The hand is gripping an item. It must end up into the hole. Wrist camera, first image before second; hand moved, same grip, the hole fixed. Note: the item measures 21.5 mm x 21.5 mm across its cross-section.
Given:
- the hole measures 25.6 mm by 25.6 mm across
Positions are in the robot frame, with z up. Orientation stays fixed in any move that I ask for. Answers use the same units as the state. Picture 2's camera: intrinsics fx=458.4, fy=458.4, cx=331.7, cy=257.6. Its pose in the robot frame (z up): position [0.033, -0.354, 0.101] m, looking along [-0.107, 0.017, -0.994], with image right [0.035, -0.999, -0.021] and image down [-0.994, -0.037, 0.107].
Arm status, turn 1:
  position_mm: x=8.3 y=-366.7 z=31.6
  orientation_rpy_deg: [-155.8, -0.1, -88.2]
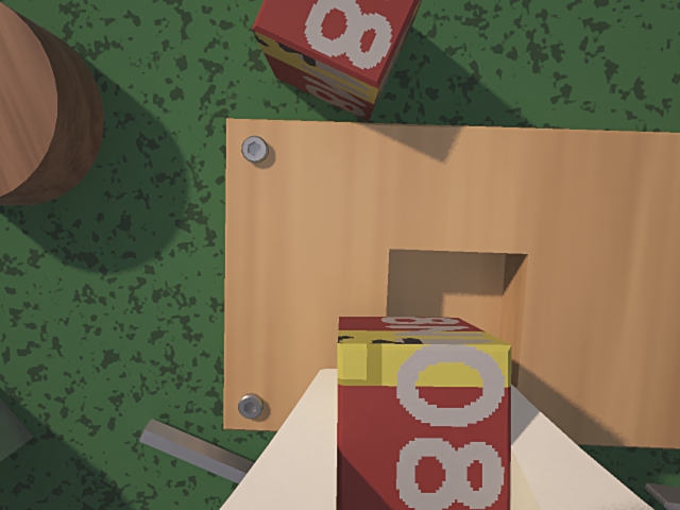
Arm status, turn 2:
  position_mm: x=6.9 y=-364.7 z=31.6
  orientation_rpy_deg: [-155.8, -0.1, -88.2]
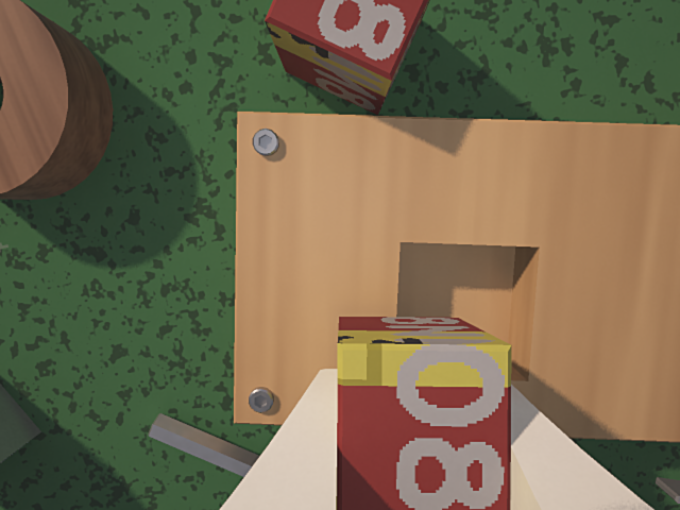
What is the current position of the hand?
x=6.9 y=-364.7 z=31.6
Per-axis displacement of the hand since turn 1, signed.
x=-1.4 y=2.0 z=0.0
